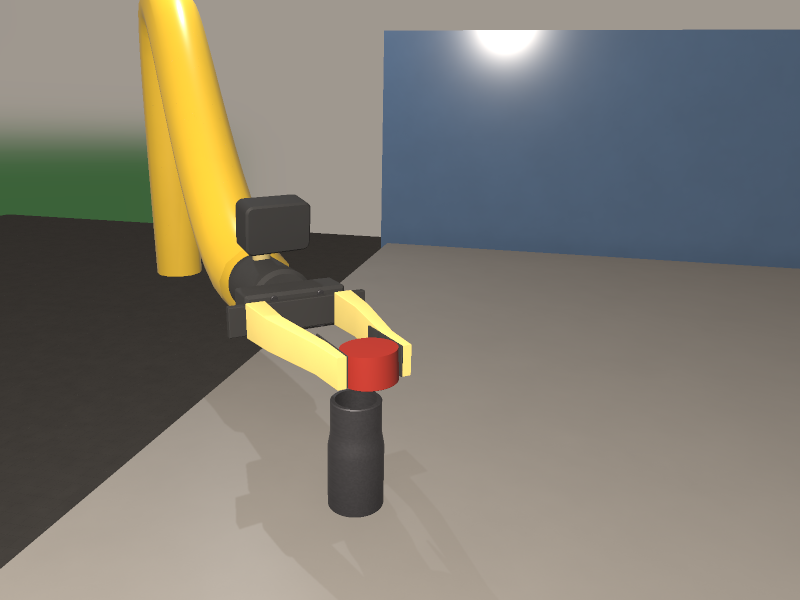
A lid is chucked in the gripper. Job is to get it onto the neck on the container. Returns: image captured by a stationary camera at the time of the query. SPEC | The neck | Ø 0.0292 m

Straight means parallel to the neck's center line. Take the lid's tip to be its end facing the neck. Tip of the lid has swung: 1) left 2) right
2

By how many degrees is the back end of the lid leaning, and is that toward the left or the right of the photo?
2°, toward the left.

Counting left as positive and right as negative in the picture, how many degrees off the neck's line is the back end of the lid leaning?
2°

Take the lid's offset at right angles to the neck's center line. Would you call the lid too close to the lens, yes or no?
No

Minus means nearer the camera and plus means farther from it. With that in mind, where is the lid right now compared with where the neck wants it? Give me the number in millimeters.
+4.7 mm

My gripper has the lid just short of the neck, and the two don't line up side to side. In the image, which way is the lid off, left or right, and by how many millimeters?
Right, 7.5 mm
